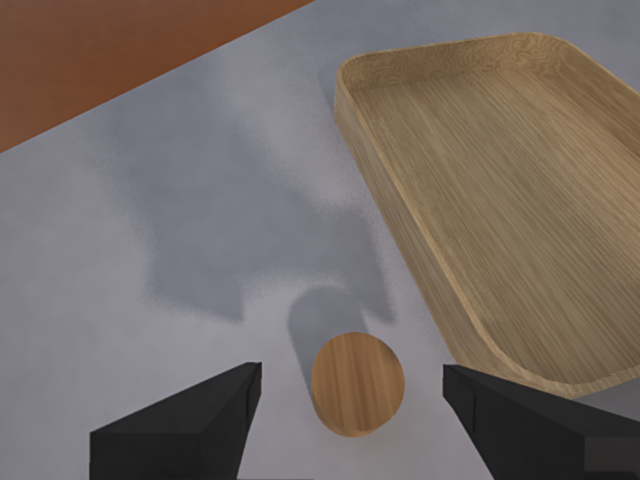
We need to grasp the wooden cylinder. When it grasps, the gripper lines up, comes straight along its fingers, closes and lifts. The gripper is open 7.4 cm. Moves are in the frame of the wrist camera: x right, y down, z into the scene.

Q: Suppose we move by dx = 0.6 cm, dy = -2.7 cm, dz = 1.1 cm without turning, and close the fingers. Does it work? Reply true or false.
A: false

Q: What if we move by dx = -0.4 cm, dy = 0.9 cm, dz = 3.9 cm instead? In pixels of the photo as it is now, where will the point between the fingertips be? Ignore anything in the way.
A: (338, 366)

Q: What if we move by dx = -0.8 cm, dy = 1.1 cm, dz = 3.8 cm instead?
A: (330, 370)

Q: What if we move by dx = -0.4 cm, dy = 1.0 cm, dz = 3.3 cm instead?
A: (337, 373)

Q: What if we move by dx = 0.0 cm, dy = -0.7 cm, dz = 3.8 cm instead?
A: (346, 336)

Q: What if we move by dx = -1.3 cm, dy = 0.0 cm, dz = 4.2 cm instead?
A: (321, 347)

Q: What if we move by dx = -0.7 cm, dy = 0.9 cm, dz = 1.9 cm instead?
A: (334, 382)
